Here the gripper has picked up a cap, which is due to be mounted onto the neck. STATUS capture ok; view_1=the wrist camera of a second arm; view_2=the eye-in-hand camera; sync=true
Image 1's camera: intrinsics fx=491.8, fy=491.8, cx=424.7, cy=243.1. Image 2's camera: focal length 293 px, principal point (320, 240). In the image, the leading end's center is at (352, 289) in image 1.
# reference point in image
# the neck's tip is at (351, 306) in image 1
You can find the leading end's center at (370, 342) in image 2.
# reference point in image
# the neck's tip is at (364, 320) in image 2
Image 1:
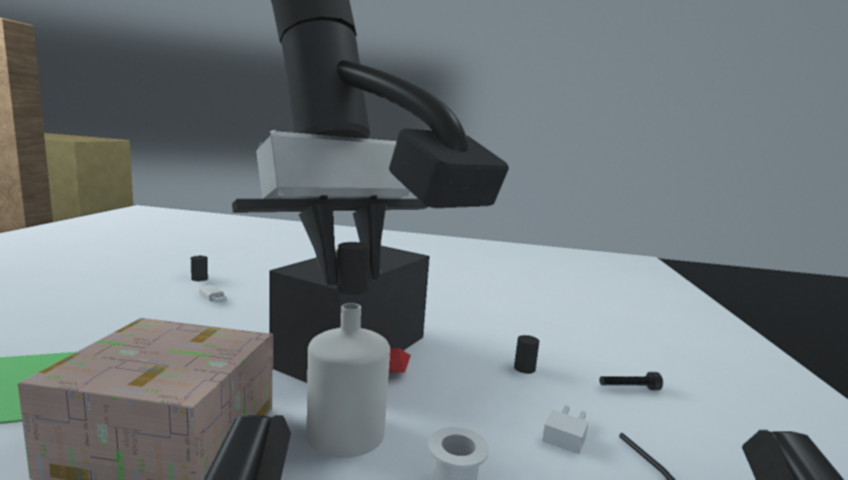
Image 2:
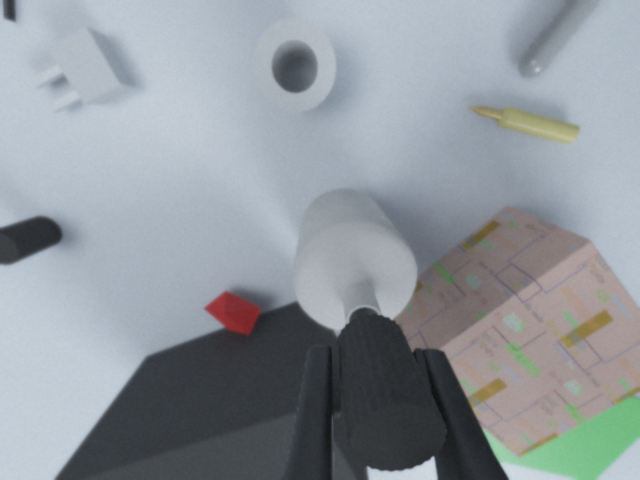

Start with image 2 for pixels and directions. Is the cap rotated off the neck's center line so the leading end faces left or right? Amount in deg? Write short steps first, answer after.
Leading end at (370, 342)
20 mm back along its center line: (387, 403)
If it were straight, that would be at (385, 403)
The difference has a component of 2.3 px right
At about 4.52 px/mm, that's 2.3 / 4.52 = 0.5 mm
Its back end leans asin(0.5 / 20) = 1° that way, so its leading end points left
Final answer: 1° left
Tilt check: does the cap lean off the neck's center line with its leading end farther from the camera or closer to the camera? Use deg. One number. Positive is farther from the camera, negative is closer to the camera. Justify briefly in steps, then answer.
If it were straight, the cap would be seen about 41° from end-on
It's seen about 42° from end-on
Its back end leans 42 - 41 = 1° farther from the camera, so its leading end points closer to the camera
Final answer: -1
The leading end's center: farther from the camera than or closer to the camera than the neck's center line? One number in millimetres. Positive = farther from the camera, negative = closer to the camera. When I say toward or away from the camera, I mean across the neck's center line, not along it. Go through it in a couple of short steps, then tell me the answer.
Image 2: leading end at (370, 342), neck at (364, 320)
Image 1: leading end at (352, 289), neck at (351, 306)
Let g be the gap along the axis, d the offset away from image 2's camera, and s the offset to the right in image 2
s ≈ 0.2 mm
In image 2 it looks 6.3 mm out along the axis: 0.6 g + 0.8 d = 6.3
In image 1 it looks 10.5 mm out along the axis: 0.93 g + 0.25 d - 0.25 s = 10.5
Solving: g = 11.6 mm, d = -0.8 mm
Final answer: -0.8
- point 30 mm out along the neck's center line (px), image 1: (353, 260)
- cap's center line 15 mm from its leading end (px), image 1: (353, 266)
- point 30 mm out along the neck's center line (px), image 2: (383, 400)
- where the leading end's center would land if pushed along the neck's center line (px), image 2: (364, 318)
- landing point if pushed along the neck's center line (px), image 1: (352, 307)
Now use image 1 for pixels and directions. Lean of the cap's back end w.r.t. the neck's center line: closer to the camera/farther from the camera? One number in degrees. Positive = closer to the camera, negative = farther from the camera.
1
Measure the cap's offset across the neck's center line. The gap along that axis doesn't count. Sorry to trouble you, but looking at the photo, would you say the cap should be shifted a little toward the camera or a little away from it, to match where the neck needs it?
away
